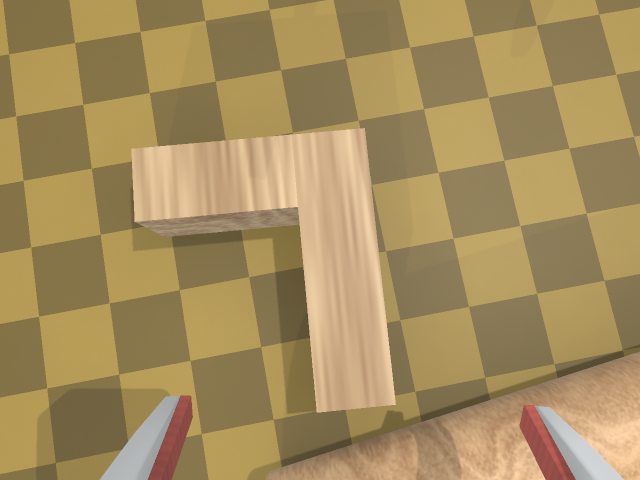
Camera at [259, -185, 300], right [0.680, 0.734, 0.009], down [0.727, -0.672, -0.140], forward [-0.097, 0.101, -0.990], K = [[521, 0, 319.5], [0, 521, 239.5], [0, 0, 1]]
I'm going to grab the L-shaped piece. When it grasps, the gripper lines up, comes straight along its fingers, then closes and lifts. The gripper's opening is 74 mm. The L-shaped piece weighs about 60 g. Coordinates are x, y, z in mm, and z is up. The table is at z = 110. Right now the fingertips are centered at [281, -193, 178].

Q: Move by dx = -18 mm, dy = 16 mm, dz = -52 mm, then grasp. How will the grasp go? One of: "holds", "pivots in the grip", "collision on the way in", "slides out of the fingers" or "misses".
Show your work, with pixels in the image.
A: Open fingertips: [229, 301] and [453, 308]
Their height above the table: 17 mm
Way in: clear.
The fingers overlap it by 20 mm from their tips.
Width at the pads: 24 mm
Once gripped, the pads press on it about 5° from head-on.
Weight: about 60 g
Center of mass: [295, 239]
The pads can hold that.
Answer: holds

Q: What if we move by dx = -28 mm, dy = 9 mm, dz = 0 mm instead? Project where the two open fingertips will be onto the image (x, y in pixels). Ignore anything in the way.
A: [143, 285] and [462, 294]

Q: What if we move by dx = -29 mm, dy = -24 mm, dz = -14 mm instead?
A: [58, 376] and [352, 384]

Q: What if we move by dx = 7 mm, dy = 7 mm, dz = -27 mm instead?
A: [250, 389] and [517, 397]

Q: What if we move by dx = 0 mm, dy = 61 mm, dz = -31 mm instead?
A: [374, 240] and [624, 248]

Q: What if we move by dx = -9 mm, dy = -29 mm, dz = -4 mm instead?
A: [74, 461] and [397, 470]

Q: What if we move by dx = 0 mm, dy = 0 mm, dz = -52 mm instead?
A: [230, 377] and [457, 383]
